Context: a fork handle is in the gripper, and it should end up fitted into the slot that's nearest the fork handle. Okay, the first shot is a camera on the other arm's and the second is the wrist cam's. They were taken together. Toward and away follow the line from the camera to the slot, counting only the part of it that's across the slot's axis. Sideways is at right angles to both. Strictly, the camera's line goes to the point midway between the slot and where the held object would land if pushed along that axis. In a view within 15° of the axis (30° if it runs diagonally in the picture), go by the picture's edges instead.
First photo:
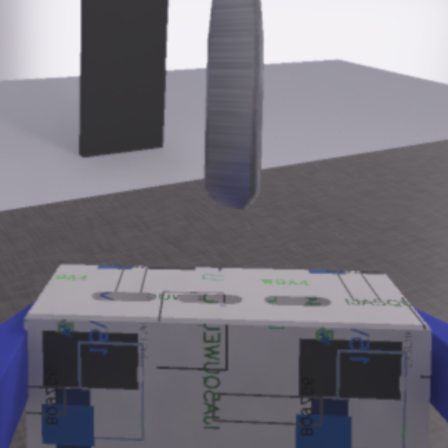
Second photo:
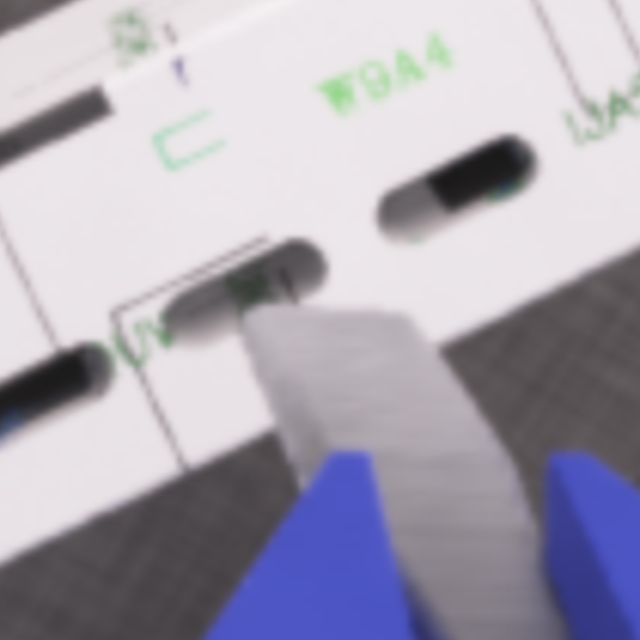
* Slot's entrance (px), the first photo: (209, 298)
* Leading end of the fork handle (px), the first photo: (231, 206)
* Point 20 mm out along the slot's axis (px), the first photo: (209, 215)
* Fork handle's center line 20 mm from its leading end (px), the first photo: (233, 122)
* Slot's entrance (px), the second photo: (245, 294)
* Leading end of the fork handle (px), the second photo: (324, 323)
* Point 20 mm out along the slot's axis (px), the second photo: (272, 367)
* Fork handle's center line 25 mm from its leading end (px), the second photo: (372, 412)
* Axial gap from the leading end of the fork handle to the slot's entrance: 22 mm
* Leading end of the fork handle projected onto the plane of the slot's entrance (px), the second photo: (289, 248)
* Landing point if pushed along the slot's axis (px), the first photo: (231, 296)
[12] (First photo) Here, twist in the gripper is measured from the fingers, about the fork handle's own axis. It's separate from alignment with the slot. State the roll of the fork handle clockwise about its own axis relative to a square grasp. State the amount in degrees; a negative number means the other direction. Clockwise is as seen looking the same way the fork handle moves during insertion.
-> 3
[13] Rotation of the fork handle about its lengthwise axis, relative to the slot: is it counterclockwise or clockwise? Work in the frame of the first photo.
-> Clockwise
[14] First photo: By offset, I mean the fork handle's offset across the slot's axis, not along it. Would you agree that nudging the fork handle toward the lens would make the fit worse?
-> No
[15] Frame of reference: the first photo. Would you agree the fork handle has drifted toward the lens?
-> No
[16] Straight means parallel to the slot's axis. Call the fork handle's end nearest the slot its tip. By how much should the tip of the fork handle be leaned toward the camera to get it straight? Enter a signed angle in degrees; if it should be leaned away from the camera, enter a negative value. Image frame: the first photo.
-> -3°
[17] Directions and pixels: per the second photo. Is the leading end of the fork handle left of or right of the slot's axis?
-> Right
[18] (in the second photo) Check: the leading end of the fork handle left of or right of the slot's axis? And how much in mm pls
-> 5 mm right
